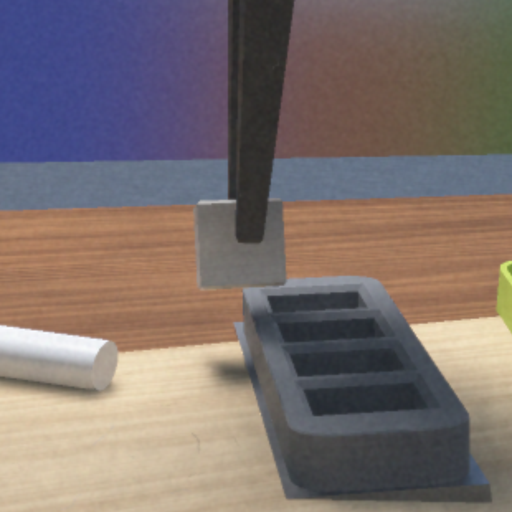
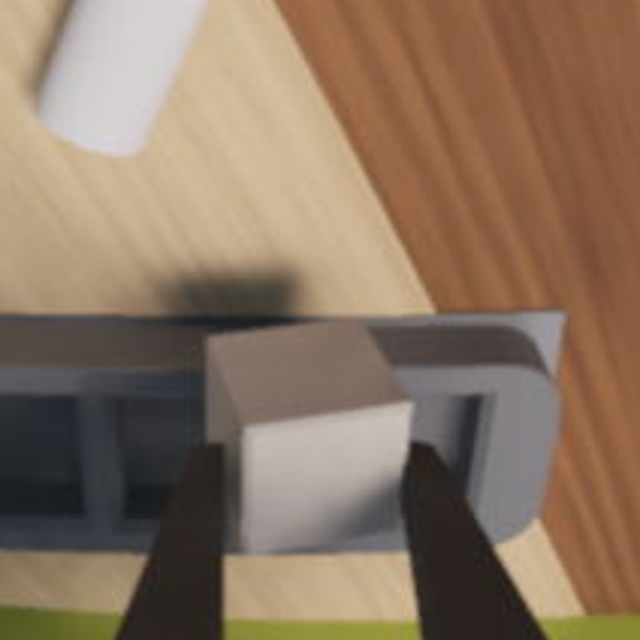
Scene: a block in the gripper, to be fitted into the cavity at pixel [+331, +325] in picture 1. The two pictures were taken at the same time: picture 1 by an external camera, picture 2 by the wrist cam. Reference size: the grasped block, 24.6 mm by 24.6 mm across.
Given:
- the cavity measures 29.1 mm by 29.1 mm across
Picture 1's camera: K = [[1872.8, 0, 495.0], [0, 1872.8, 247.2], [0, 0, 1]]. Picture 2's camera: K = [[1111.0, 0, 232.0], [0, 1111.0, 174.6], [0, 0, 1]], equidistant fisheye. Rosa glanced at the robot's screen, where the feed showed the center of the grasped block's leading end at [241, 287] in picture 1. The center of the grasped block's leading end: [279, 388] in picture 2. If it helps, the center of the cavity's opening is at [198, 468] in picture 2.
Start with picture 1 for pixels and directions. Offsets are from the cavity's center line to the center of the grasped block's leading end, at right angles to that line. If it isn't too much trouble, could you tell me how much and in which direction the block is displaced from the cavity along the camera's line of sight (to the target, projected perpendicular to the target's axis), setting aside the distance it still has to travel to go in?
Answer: 11 mm away from the camera
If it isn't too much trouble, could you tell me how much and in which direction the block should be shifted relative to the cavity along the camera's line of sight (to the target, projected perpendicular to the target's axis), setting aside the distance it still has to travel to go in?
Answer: 11 mm toward the camera
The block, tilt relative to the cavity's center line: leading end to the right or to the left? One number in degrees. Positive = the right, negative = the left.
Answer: 1
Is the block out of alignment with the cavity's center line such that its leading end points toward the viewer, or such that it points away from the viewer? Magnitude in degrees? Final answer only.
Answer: Toward, 13°
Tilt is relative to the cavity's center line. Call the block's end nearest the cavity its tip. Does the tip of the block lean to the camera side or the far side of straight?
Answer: It leans to the camera side, by 13°.
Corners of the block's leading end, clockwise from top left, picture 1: [200, 290], [203, 289], [283, 285], [276, 286]
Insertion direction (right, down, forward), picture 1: [0.01, 0.98, 0.20]
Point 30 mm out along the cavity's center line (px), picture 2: [195, 585]
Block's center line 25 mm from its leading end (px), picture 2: [326, 484]
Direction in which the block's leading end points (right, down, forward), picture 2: [-0.23, -0.40, 0.89]
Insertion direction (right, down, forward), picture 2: [-0.01, -0.41, 0.91]
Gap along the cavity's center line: 10 mm
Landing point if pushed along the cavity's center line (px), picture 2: [277, 355]
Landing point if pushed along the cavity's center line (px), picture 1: [242, 319]
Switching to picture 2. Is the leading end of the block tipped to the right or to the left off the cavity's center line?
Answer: Left
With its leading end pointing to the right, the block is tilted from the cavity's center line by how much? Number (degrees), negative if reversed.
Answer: -13
